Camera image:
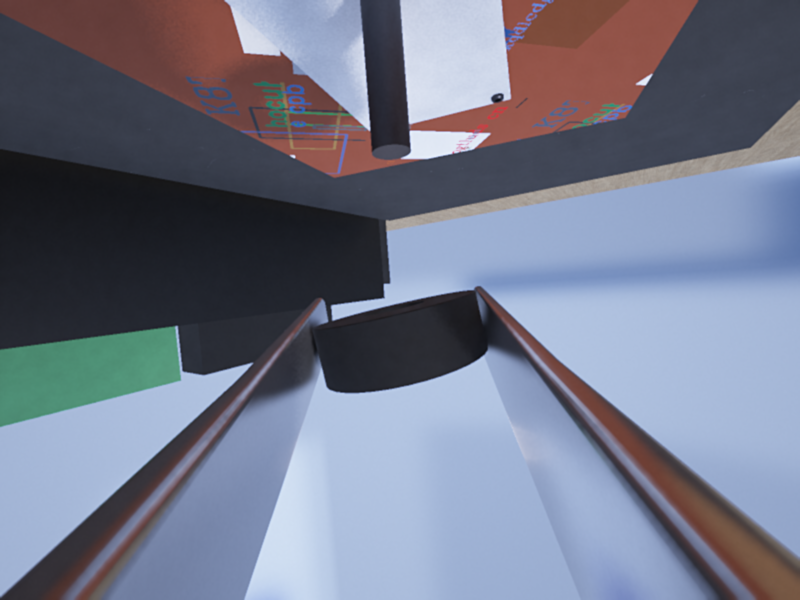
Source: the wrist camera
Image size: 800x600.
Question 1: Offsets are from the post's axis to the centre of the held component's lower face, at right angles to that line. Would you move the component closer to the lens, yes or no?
Yes

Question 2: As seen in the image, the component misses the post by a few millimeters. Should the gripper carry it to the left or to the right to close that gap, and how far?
To the right, 2.8 mm

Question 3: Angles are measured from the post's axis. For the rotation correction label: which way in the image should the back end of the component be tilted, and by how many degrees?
Left, 9°

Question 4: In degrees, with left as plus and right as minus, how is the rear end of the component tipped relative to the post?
-9°
